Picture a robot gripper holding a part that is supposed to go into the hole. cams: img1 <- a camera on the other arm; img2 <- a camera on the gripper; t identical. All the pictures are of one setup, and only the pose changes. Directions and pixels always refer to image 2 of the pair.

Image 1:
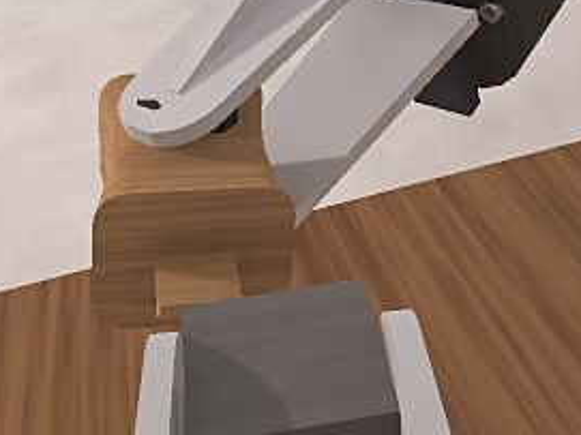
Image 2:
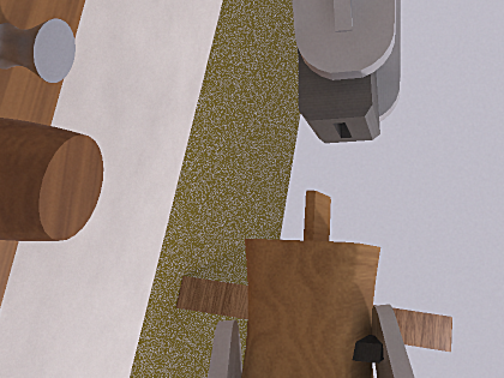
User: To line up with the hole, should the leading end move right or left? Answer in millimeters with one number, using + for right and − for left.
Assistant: 5.2
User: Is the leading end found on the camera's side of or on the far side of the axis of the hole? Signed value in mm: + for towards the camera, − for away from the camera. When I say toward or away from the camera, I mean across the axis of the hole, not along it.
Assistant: -9.7
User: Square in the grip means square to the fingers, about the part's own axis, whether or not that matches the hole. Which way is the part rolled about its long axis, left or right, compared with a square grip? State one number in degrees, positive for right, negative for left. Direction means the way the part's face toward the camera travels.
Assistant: -19
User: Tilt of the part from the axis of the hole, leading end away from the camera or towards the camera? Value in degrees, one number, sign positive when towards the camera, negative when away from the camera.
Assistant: 2
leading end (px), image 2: [319, 193]
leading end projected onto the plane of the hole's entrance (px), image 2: [317, 143]
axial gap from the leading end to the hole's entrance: 10.4 mm

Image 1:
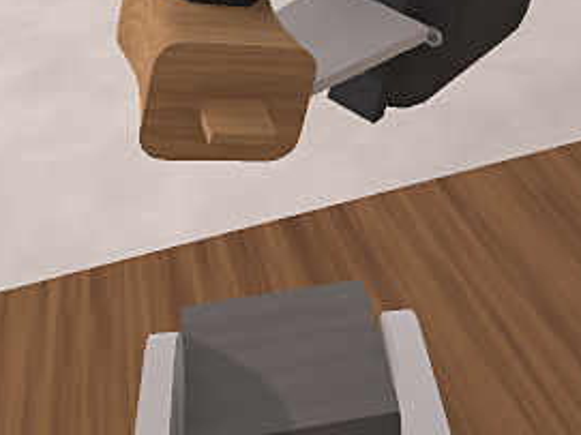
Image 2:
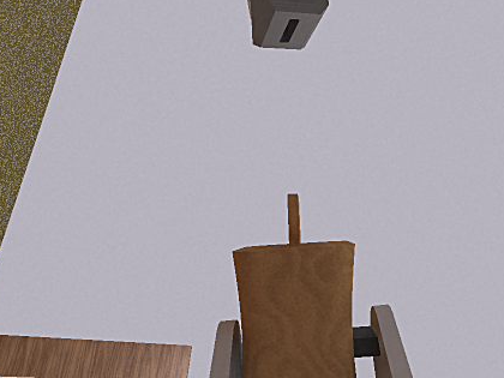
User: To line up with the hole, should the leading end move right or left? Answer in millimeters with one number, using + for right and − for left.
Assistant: 1.6
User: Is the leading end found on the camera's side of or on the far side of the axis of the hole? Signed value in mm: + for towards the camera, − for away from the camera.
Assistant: 0.4
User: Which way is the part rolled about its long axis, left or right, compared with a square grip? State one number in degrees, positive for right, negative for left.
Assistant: -1
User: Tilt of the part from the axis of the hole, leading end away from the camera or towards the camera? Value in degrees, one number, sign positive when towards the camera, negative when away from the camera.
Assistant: 7
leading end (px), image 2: [293, 195]
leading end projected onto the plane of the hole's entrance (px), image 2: [281, 31]
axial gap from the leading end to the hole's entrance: 37.4 mm

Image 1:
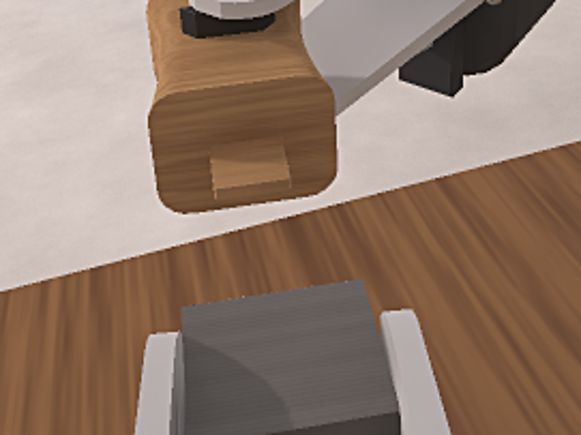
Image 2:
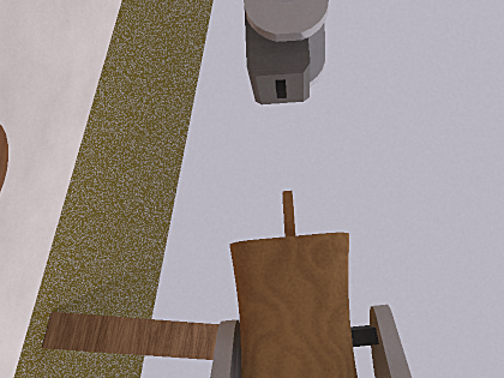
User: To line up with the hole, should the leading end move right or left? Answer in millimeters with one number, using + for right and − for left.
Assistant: 0.0
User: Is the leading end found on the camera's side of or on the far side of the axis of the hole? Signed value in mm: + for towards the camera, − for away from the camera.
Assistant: 0.0
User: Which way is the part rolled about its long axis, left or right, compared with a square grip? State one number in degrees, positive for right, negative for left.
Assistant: 0
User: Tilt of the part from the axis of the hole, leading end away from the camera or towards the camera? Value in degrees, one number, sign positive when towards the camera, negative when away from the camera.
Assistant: 0
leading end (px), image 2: [287, 195]
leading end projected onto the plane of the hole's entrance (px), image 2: [281, 89]
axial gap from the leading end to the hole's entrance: 23.7 mm

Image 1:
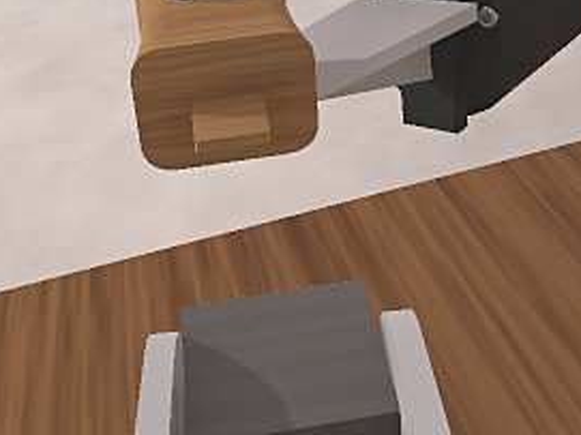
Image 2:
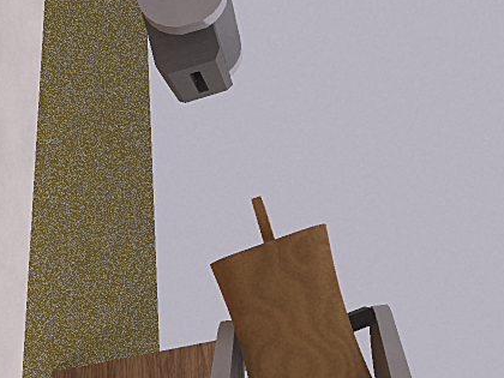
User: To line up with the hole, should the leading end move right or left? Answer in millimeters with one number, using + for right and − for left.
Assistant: -4.8
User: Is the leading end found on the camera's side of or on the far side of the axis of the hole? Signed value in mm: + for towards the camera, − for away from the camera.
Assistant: -1.6
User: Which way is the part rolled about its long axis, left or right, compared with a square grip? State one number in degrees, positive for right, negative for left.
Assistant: 0
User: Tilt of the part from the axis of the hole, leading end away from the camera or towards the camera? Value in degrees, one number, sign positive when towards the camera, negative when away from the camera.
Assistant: 0
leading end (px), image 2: [257, 201]
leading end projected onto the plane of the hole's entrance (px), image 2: [221, 79]
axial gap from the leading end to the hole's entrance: 28.5 mm

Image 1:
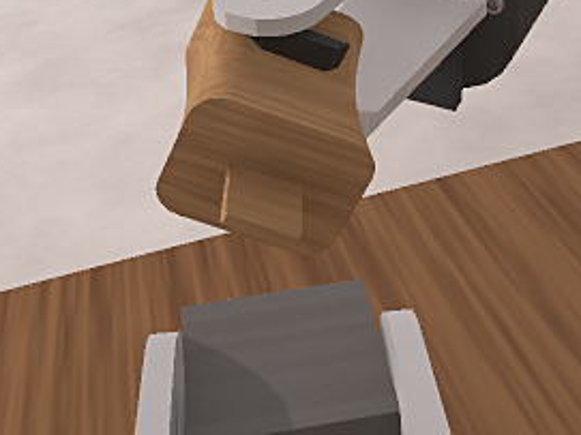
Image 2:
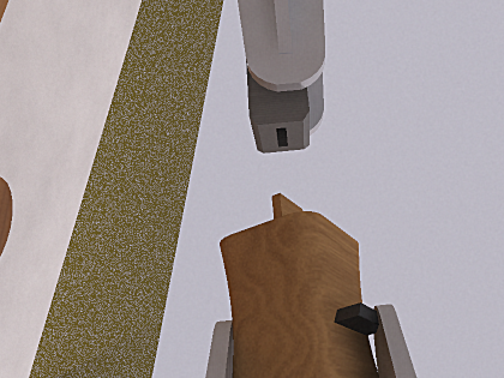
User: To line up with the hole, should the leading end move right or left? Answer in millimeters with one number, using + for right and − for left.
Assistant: 0.0
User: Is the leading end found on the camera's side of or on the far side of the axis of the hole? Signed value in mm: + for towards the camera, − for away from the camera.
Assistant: 0.1
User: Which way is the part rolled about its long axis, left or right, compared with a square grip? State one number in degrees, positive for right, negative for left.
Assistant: -26
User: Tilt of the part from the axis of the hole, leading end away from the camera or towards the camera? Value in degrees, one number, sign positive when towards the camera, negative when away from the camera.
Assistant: -10
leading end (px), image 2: [287, 202]
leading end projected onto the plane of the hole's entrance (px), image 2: [282, 137]
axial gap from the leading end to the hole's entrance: 15.4 mm

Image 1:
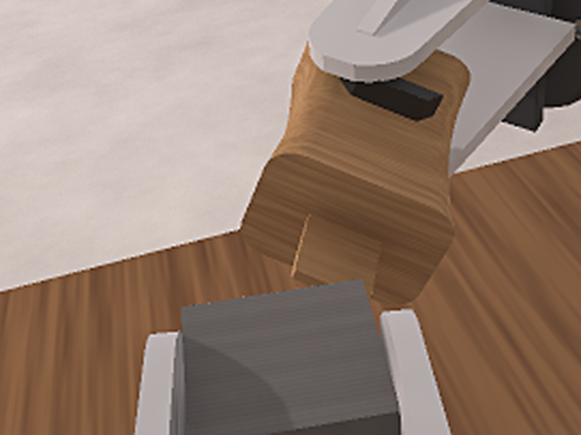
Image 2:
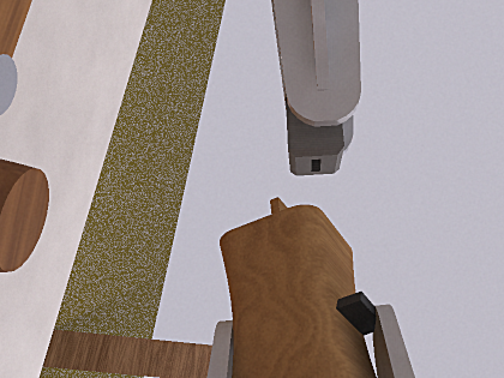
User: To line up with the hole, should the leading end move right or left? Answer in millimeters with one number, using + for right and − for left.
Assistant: 8.1
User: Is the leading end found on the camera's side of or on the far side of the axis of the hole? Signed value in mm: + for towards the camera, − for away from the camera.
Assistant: 8.3
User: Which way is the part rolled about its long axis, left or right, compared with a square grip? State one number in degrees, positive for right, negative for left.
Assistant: -21
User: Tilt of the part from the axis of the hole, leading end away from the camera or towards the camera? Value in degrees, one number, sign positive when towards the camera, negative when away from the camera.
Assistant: -22
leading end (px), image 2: [284, 209]
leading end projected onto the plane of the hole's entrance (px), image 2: [282, 158]
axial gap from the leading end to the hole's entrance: 11.9 mm
